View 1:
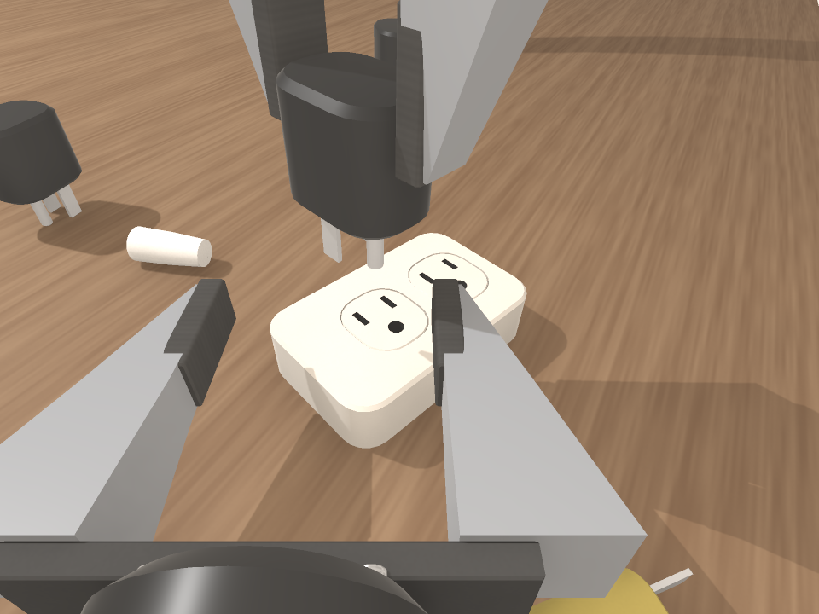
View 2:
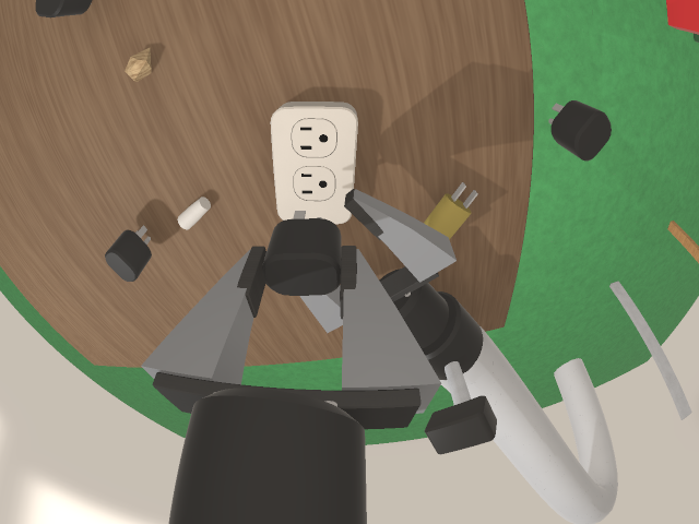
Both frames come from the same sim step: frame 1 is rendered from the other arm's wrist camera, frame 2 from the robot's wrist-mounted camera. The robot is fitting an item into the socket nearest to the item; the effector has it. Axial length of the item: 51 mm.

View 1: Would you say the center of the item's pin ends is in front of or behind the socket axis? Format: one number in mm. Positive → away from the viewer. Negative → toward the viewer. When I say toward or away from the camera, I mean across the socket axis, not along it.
-5.9
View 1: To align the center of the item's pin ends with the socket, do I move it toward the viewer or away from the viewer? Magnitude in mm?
Away, 5.9 mm
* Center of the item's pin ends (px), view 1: [361, 256]
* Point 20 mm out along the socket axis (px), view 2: [311, 197]
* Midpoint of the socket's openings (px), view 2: [314, 184]
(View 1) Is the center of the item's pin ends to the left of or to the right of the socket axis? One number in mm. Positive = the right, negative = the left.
-7.0
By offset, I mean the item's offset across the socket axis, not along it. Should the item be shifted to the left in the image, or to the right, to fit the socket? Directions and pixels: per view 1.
It should be shifted to the right.
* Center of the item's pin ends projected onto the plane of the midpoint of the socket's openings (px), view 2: [314, 195]
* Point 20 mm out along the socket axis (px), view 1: [384, 273]
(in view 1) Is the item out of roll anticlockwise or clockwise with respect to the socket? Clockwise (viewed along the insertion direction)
Anticlockwise
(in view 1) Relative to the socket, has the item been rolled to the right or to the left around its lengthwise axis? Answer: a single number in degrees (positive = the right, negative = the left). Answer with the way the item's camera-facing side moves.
3
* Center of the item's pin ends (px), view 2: [309, 220]
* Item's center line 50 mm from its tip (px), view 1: [356, 79]
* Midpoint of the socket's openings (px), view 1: [384, 317]
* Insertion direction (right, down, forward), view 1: [-0.04, 0.72, 0.69]
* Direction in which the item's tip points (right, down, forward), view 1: [-0.04, 0.72, 0.70]
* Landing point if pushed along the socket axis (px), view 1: [364, 330]
